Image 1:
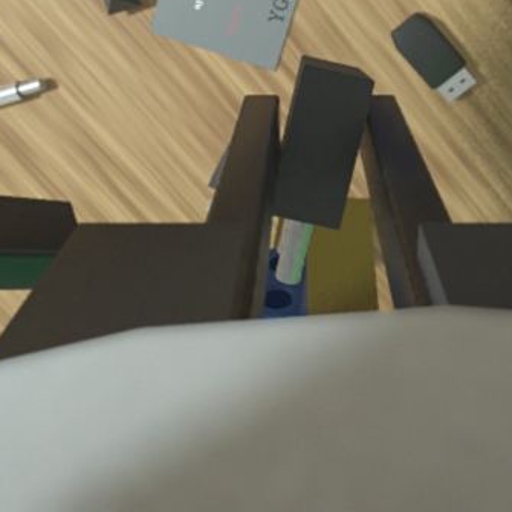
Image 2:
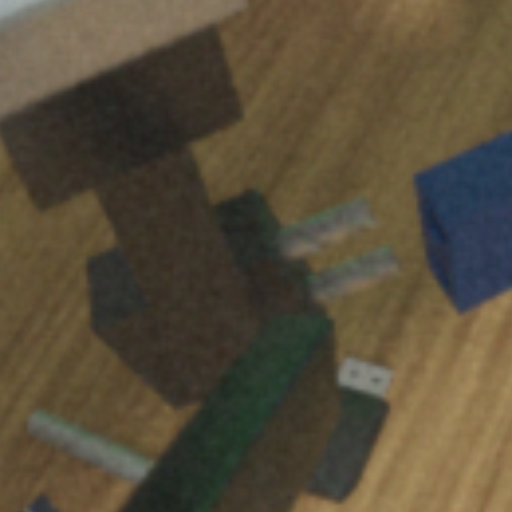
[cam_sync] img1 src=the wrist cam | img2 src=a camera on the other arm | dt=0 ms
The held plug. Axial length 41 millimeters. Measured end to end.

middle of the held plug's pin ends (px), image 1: (287, 264)
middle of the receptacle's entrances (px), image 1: (279, 278)
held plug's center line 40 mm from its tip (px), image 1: (333, 71)
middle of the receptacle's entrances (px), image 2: (435, 248)
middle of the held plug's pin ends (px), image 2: (383, 235)
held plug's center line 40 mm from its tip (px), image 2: (136, 335)
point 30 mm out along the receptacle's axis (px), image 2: (250, 337)
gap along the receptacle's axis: 0.7 cm
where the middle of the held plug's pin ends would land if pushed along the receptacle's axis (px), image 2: (425, 216)
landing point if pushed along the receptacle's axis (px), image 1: (288, 294)
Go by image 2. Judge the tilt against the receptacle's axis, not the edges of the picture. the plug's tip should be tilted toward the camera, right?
no
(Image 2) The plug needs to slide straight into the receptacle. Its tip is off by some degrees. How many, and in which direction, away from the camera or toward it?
17 degrees, toward the camera.
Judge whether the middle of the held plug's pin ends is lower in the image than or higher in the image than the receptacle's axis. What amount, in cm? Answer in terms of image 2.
higher, 0.5 cm
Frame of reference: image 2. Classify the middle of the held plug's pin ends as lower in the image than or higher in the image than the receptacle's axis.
higher
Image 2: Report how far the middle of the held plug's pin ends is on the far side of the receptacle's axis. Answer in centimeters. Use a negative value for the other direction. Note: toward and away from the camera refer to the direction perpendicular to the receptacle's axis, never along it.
-0.3
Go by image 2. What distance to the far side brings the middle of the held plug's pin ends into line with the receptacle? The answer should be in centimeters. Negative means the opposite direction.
0.3
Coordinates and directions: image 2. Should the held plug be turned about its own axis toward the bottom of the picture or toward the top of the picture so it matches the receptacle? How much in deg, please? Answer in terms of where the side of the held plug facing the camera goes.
down, 3°
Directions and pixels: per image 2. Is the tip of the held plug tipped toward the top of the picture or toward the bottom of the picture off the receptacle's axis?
down
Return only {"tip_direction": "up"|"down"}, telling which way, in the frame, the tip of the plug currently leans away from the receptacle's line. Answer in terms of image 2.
{"tip_direction": "down"}
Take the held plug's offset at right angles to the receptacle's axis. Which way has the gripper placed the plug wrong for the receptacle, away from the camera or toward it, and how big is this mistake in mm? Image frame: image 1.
Toward the camera, 5 mm.
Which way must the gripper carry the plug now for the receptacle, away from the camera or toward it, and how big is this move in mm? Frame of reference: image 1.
Away from the camera, 5 mm.
